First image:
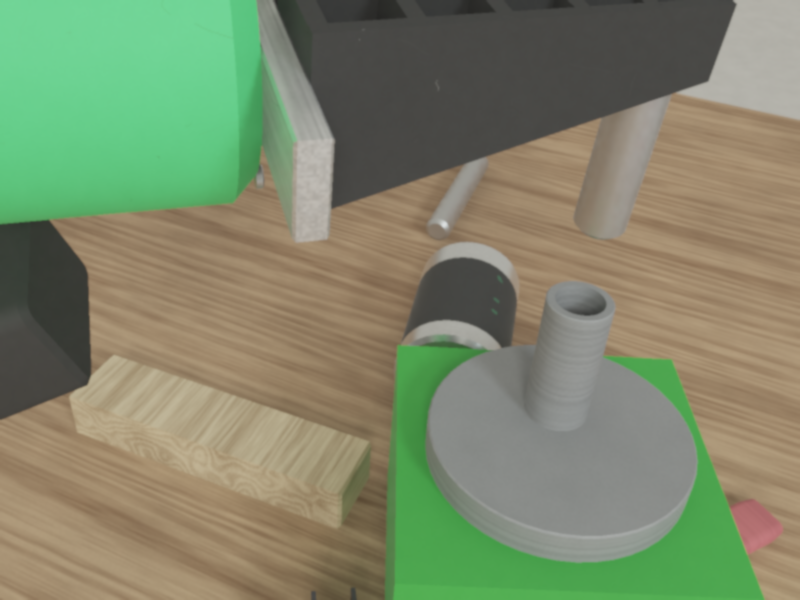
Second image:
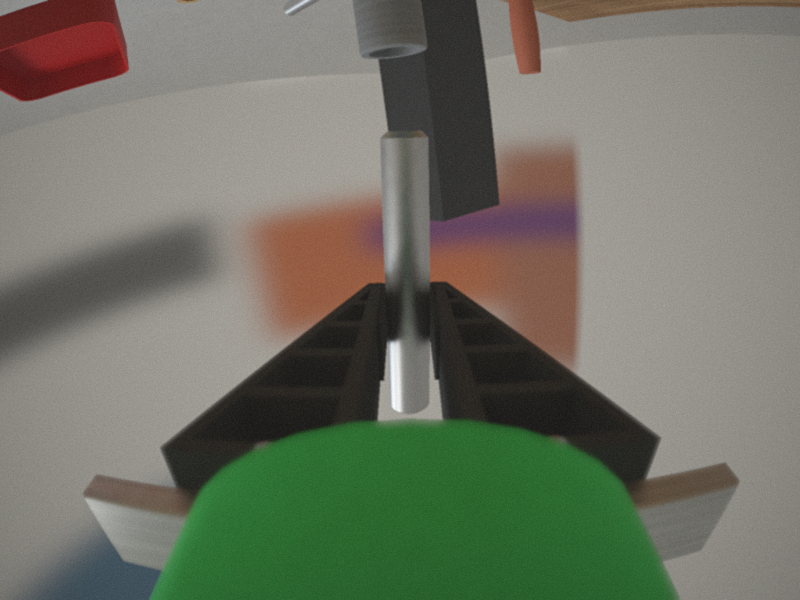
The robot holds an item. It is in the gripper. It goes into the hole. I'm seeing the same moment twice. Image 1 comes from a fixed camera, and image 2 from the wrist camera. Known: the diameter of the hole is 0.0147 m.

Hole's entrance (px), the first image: [580, 300]
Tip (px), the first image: [597, 228]
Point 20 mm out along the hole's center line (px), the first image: [594, 240]
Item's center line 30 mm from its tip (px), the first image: [628, 130]
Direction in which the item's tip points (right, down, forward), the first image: [-0.10, 0.74, 0.66]
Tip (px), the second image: [403, 131]
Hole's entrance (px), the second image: [393, 52]
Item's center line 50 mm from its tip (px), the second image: [407, 291]
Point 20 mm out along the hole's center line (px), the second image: [402, 117]
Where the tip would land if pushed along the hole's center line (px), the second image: [393, 52]
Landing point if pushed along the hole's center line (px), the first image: [580, 300]

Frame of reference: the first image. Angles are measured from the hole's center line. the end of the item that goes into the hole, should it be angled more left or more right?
right

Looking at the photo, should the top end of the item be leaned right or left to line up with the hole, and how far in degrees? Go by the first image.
Left, 3°

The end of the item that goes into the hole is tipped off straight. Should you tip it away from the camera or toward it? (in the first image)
toward
